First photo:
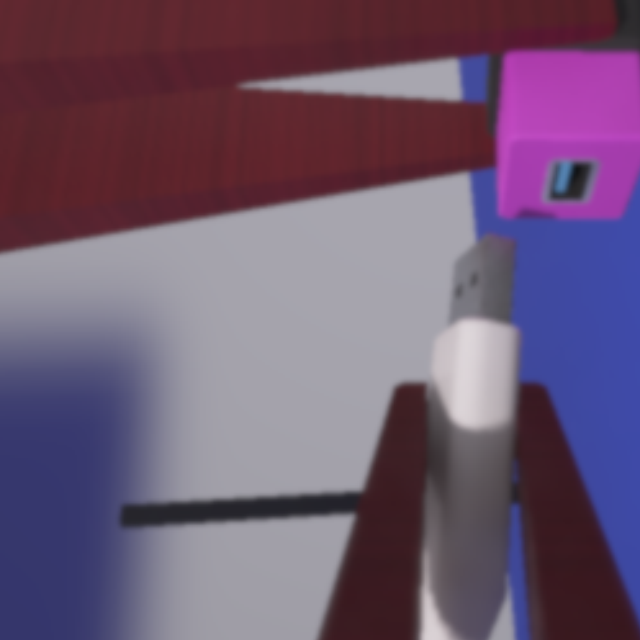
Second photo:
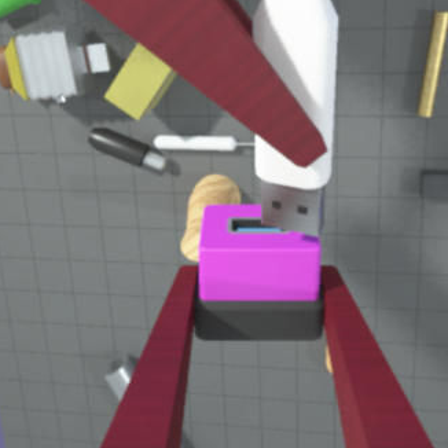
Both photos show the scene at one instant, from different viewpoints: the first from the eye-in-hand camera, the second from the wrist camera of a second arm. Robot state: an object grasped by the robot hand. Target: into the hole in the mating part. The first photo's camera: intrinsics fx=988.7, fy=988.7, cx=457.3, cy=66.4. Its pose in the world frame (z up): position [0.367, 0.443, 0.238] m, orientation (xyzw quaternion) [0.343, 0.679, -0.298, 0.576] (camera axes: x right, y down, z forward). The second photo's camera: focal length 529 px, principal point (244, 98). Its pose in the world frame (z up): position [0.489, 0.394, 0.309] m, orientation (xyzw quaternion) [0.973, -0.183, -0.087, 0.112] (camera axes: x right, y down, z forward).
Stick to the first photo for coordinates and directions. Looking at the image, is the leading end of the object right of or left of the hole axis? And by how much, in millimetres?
12.3 mm left
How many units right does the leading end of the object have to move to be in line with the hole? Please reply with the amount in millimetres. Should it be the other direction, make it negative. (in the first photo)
12.3
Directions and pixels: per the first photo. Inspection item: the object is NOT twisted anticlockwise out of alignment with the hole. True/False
True
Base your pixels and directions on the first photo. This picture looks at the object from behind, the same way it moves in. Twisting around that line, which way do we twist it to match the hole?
Counterclockwise.
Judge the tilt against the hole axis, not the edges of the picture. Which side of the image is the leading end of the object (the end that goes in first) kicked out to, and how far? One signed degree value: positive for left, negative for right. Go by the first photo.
-5°
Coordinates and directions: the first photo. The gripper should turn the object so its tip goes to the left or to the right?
So the tip goes to the left.
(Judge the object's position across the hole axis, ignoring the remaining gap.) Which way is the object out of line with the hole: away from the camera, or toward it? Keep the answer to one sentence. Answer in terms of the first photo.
It is out of line away from the camera.
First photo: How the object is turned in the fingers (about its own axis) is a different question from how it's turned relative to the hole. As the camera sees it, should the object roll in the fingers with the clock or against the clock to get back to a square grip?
against the clock
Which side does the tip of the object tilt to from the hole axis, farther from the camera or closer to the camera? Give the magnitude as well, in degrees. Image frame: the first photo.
2 degrees farther
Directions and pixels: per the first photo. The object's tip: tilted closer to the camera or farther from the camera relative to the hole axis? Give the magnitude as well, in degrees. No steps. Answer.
2 degrees farther
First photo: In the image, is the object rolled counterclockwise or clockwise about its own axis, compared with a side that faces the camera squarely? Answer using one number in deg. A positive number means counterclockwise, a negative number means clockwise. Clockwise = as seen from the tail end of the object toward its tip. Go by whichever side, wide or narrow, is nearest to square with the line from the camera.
-22
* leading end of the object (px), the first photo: (484, 250)
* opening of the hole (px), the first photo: (570, 181)
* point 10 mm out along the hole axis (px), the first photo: (574, 250)
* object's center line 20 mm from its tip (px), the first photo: (472, 394)
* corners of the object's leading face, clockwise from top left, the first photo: (453, 260), (487, 231), (517, 239), (482, 267)
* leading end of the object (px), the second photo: (292, 224)
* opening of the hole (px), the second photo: (258, 225)
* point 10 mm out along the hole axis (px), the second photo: (259, 185)
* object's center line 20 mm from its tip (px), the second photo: (293, 137)
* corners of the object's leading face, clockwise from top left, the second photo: (268, 212), (324, 224), (318, 237), (260, 225)
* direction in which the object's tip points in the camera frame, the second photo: [0.03, 0.91, 0.41]
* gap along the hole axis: 7.5 mm
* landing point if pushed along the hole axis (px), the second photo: (291, 256)
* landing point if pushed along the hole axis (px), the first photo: (483, 200)
